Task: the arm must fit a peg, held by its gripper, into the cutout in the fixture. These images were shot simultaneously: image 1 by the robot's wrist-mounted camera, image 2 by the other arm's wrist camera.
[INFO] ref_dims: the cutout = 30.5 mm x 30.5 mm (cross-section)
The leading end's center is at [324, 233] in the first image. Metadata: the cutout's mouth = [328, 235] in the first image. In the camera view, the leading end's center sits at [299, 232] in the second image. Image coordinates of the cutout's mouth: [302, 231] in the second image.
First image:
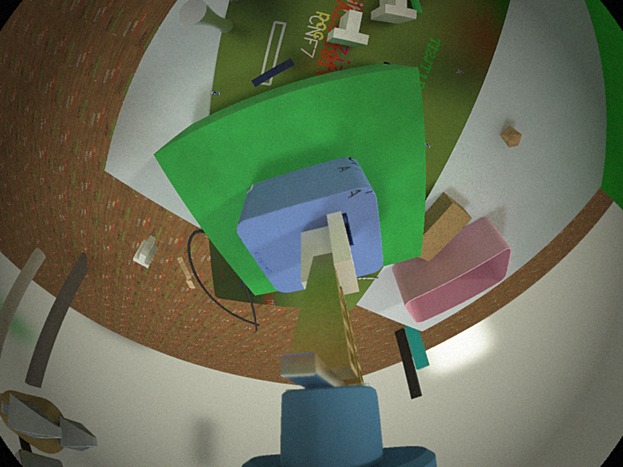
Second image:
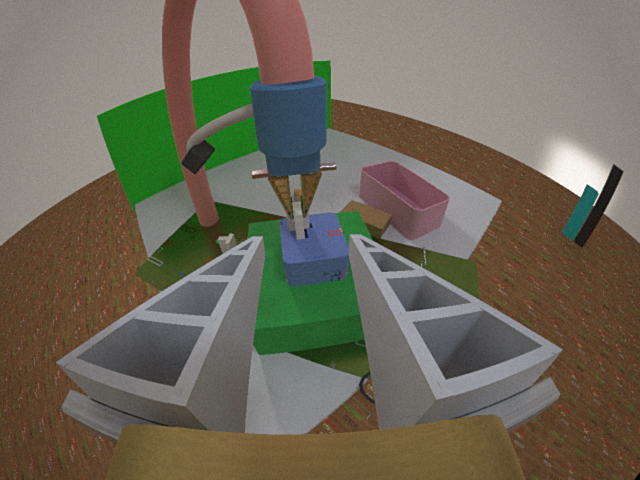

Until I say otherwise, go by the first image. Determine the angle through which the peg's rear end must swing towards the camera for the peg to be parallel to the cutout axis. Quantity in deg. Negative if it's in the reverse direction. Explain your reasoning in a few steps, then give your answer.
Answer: Leading end at [324, 233]
10 mm back along its center line: [325, 243]
If it were straight, that would be at [325, 243]
The difference has a component of 0.3 px nearer to the camera
At about 1.12 px/mm, that's 0.3 / 1.12 = 0.3 mm
Its rear end leans asin(0.3 / 10) = 2° that way, so its leading end points further from the camera
Final answer: -2
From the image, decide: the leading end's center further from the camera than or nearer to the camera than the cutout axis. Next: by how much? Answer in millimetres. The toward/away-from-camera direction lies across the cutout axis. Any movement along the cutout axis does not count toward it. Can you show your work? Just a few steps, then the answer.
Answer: The first image: leading end at [324, 233], cutout at [328, 235]
The second image: leading end at [299, 232], cutout at [302, 231]
Let g be the gap along the axis, d the offset away from the first image's camera, and s the offset to the right in the first image
s ≈ -2.7 mm
In the first image it looks -2.2 mm out along the axis: 0.68 g + 0.73 d + 0.01 s = -2.2
In the second image it looks -3.6 mm across the axis (right is positive): 1.0 d + 0.04 s = -3.6
Solving: g = 0.6 mm, d = -3.5 mm
Final answer: 3.5 mm nearer
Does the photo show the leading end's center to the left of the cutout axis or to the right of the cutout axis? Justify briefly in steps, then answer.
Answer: Leading end at [324, 233], cutout at [328, 235]
Gap along the axis ≈ 0.6 mm
Pushed straight in, it lands at [323, 232]
Its miss has a component of 3.9 px to the left
Scale that way ≈ 1.49 px/mm
Offset = 3.9 / 1.49 = 2.6 mm
Final answer: left
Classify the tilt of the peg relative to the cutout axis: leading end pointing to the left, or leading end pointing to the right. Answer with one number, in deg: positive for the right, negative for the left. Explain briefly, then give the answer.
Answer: Leading end at [324, 233]
10 mm back along its center line: [325, 243]
If it were straight, that would be at [325, 243]
The difference has a component of 0.4 px to the left
At about 1.58 px/mm, that's 0.4 / 1.58 = 0.3 mm
Its rear end leans asin(0.3 / 10) = 2° that way, so its leading end points to the right
Final answer: 2
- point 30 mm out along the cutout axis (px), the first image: [334, 270]
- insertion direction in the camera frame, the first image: [-0.07, -0.66, 0.74]
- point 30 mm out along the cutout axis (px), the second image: [301, 213]
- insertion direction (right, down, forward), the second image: [0.03, 0.75, 0.67]
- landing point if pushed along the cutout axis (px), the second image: [299, 232]
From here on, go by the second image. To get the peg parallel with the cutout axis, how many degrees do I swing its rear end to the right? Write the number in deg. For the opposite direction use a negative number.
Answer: 1
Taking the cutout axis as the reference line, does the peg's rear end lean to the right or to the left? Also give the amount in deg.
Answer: 1° left
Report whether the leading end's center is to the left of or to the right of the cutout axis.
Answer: left
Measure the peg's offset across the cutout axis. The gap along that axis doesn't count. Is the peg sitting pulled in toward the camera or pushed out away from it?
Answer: Pulled in toward the camera, 2.5 mm.
